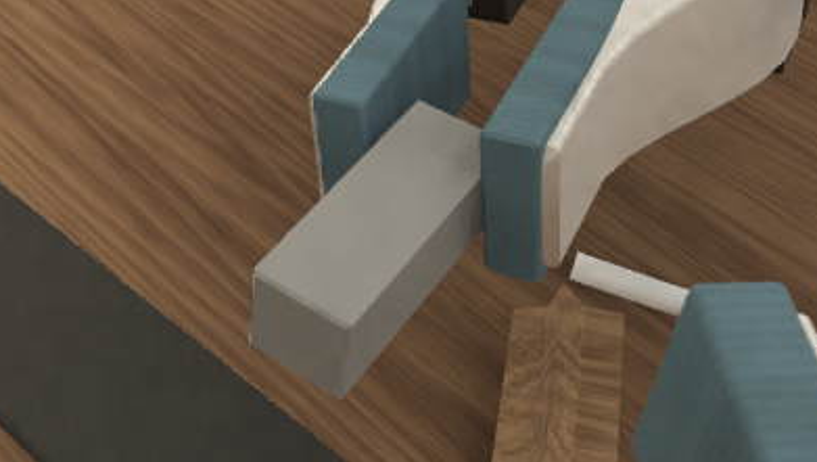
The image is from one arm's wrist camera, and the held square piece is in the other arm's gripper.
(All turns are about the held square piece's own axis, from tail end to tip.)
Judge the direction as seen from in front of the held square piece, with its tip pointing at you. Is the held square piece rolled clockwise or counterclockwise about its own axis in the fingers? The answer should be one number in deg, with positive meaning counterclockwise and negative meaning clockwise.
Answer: -11

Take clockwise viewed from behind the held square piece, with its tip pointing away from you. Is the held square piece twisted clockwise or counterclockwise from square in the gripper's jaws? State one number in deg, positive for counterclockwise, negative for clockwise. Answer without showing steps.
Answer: +11

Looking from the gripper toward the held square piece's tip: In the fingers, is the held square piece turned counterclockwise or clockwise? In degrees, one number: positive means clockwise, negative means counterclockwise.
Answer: -11

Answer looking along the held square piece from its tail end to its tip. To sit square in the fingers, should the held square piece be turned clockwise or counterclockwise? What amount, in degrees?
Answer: 11 degrees clockwise
